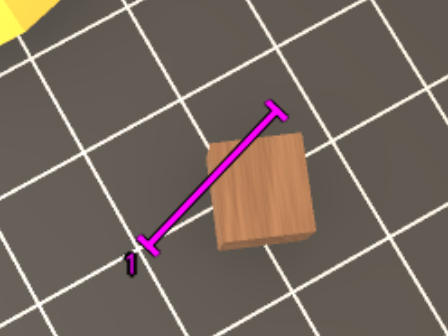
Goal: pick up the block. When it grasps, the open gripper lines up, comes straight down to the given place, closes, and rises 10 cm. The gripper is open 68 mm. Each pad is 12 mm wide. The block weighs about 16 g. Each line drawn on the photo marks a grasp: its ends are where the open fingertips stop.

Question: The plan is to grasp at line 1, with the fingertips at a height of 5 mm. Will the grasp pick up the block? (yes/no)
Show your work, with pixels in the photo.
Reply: Open fingertips: [148, 245] and [276, 110]
Way in: clear.
The fingers overlap it by 20 mm from their tips.
They meet a corner or a slope.
That's too steep for friction to hold.
Answer: no
